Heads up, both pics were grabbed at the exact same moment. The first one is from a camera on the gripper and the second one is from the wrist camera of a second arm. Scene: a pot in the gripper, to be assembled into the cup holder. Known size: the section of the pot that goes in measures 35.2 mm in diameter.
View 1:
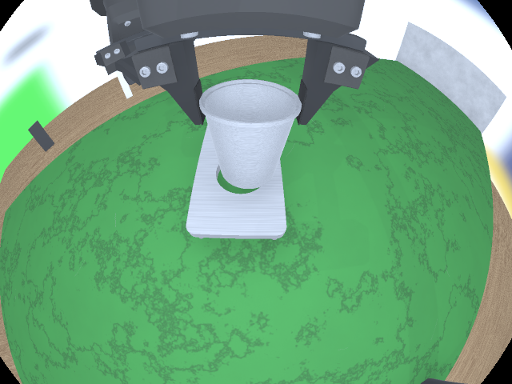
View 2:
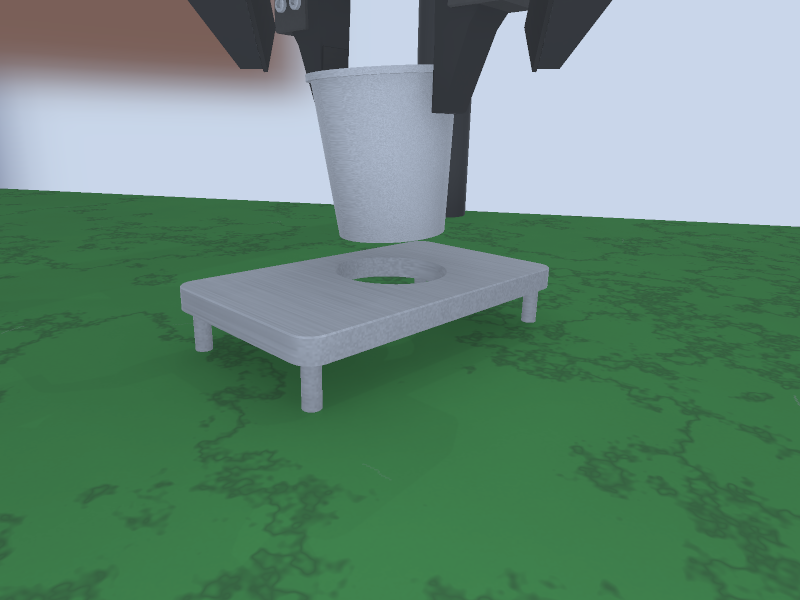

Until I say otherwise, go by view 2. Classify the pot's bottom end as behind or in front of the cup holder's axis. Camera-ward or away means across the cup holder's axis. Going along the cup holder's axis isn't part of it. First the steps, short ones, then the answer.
View 2: leading end at (392,231), cup holder at (390,269)
View 1: leading end at (247,167), cup holder at (241,171)
Let g be the gap along the axis, d the offset away from view 2's camera, and s the offset to the right in view 2
s ≈ 0.1 mm
In view 2 it looks 12.8 mm out along the axis: 0.97 g + 0.24 d = 12.8
In view 1 it looks 2.6 mm out along the axis: 0.61 g - 0.61 d - 0.5 s = 2.6
Solving: g = 11.4 mm, d = 7.1 mm
Answer: behind
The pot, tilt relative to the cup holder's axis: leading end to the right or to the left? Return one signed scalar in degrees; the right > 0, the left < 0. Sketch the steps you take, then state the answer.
Leading end at (392,231)
50 mm back along its center line: (383,72)
If it were straight, that would be at (395,72)
The difference has a component of 11.4 px to the left
At about 3.21 px/mm, that's 11.4 / 3.21 = 3.6 mm
Its rear end leans asin(3.6 / 50) = 4° that way, so its leading end points to the right
Answer: 4
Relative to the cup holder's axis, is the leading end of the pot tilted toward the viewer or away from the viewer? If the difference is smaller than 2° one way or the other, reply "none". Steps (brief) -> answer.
If it were straight, the pot would be seen about 80° from end-on
It's seen about 79° from end-on
Its rear end leans 80 - 79 = 1° toward the viewer, so its leading end points away from the viewer
Answer: none
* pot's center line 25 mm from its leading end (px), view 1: (249,136)
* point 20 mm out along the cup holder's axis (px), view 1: (240,152)
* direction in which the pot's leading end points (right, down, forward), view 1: [-0.04, 0.57, 0.82]
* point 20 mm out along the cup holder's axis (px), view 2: (392,208)
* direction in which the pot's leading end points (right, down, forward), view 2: [0.05, 0.95, 0.31]
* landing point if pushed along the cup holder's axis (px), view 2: (391,264)
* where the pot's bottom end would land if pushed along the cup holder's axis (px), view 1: (248,177)
